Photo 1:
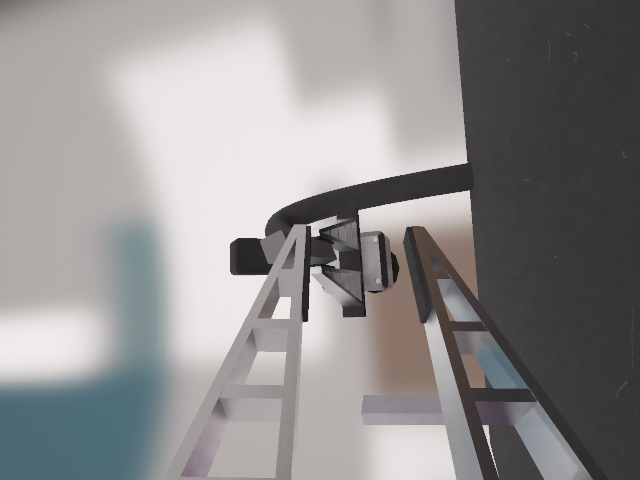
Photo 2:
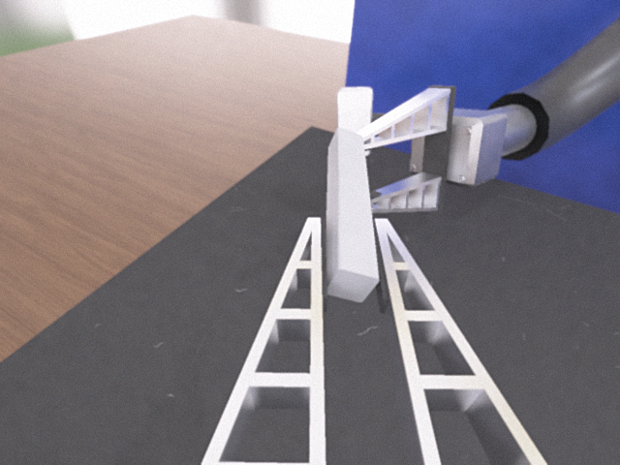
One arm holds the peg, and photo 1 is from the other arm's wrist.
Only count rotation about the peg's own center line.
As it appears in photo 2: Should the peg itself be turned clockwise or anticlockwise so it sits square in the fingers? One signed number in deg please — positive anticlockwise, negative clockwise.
19

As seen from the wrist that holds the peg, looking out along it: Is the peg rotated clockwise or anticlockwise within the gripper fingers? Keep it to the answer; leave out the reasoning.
clockwise

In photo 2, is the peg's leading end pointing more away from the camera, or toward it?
away

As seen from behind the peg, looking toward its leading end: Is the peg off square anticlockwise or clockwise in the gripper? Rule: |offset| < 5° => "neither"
clockwise
